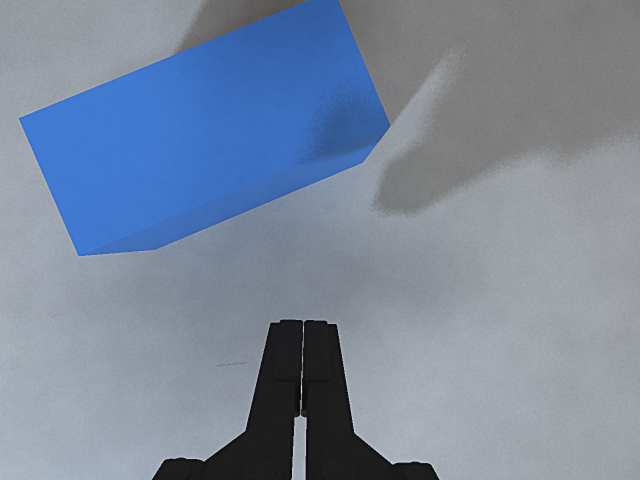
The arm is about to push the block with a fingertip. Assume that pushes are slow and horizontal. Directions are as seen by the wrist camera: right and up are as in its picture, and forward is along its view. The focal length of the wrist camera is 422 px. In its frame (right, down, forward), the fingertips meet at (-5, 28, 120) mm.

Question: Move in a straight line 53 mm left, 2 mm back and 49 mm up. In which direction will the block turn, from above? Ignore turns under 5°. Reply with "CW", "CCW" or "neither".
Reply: CW

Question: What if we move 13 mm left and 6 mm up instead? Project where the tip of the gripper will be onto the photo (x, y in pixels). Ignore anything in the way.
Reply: (255, 319)

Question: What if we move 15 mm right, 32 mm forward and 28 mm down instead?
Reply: (349, 396)
